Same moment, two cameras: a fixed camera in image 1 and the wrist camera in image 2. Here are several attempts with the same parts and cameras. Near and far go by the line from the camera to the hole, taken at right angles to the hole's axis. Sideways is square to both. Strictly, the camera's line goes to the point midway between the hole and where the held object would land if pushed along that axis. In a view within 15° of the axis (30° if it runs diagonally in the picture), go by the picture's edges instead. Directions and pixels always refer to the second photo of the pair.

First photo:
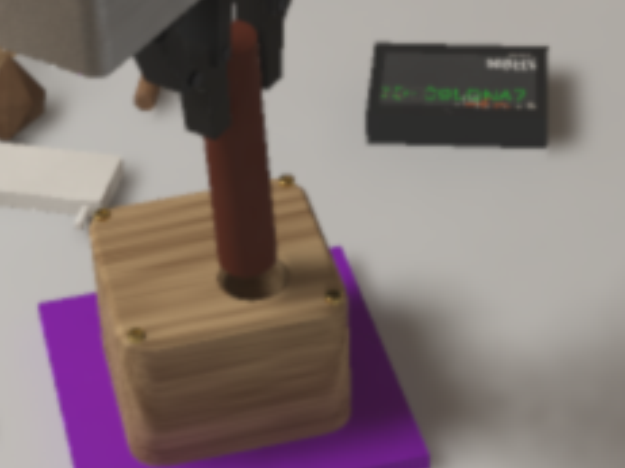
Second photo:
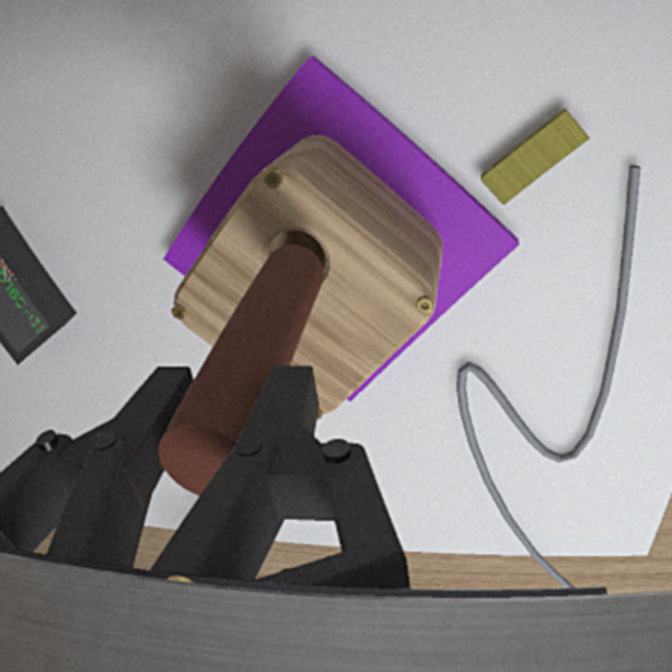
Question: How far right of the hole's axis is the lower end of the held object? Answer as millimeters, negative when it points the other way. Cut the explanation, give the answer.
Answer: 2.3
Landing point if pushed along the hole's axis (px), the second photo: (302, 260)

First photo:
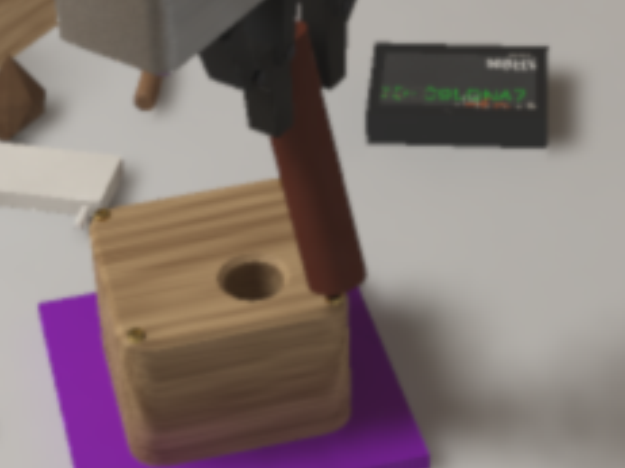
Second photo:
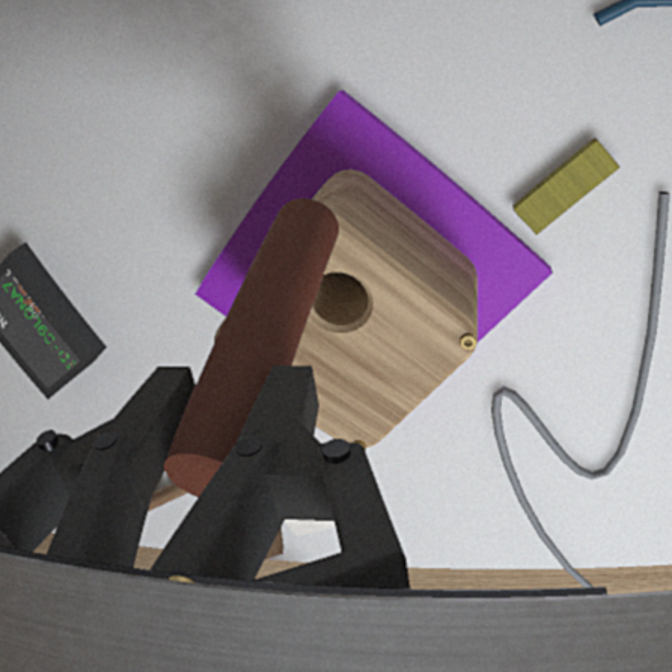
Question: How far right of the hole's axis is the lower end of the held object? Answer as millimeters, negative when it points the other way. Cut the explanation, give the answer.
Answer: -19.6
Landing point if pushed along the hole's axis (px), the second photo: (315, 216)

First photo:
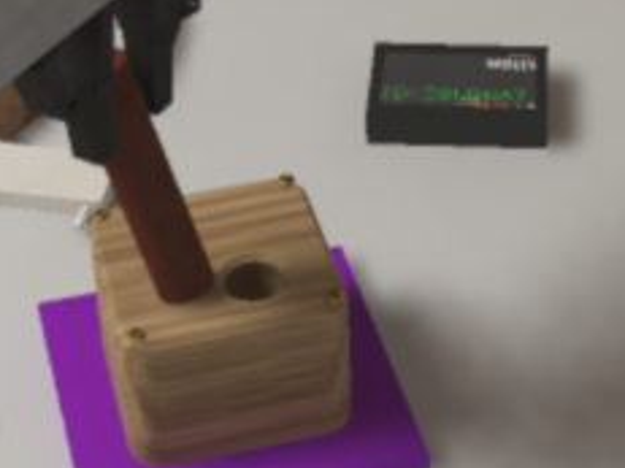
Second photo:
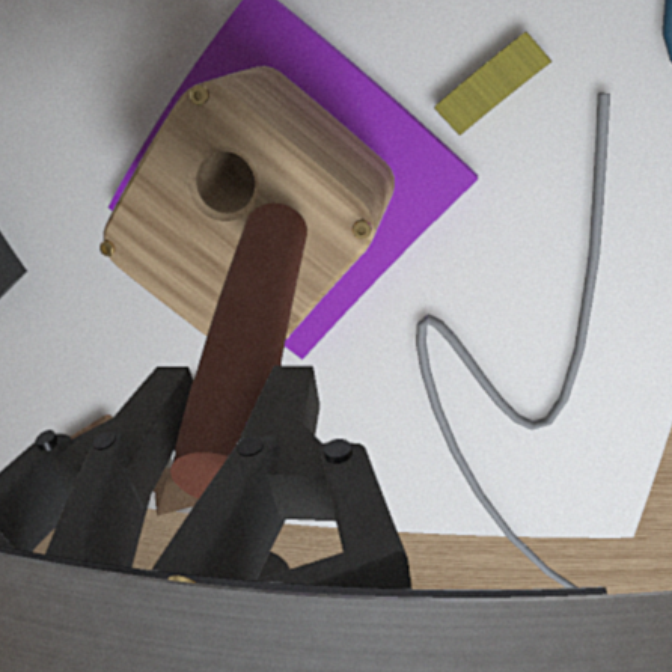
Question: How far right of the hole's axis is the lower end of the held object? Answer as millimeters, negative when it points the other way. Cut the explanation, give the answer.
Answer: 15.7
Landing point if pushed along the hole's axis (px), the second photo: (278, 227)

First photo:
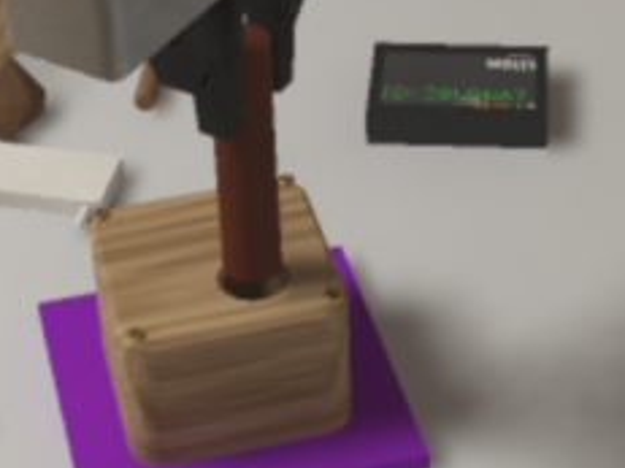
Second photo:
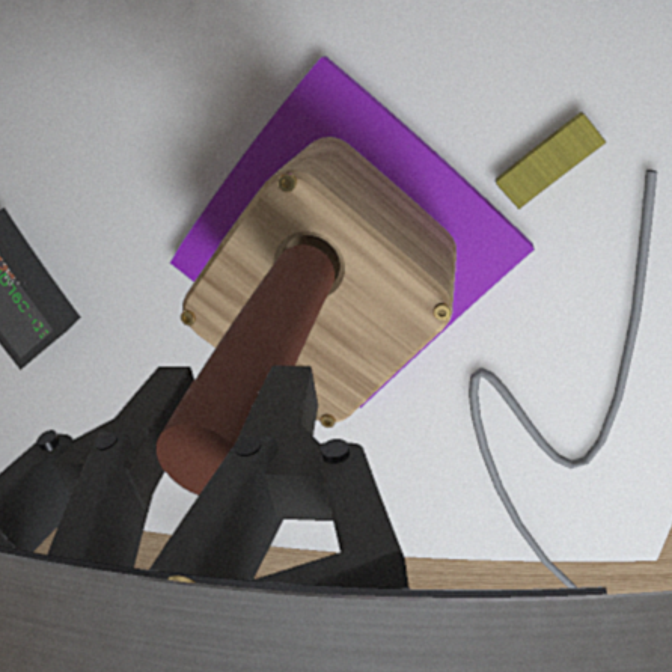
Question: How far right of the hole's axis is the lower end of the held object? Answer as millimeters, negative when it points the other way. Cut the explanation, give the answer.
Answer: 0.0
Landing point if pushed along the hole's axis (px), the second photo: (308, 266)

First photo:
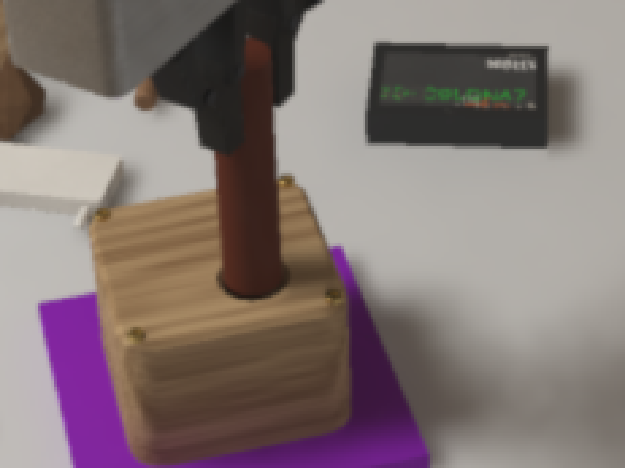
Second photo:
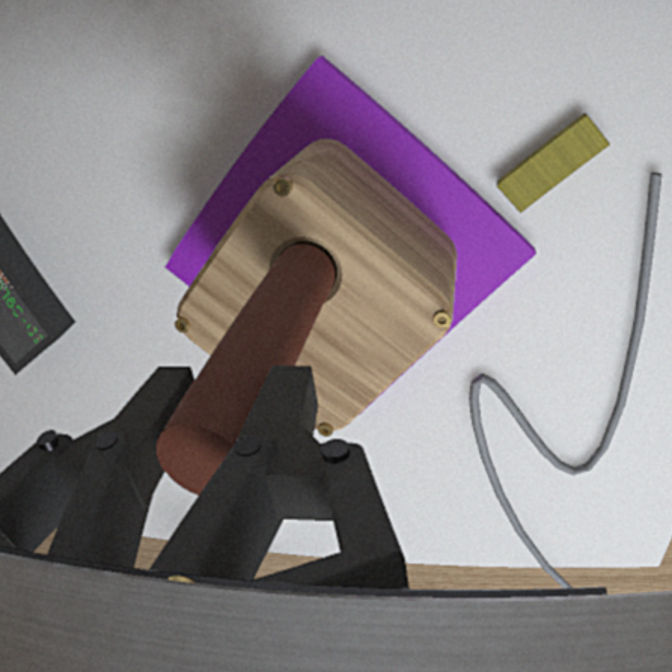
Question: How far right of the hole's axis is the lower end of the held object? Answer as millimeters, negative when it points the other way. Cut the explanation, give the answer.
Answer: 0.0
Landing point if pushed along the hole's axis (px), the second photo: (304, 273)
